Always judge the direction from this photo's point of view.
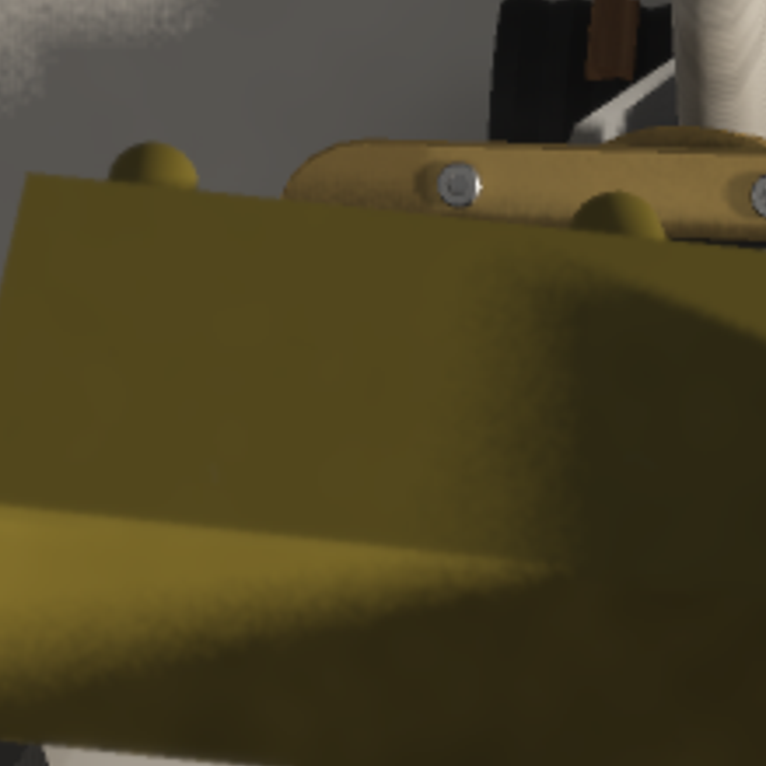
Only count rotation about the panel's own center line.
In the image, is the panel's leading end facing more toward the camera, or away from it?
away
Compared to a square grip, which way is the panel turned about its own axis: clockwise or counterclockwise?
clockwise
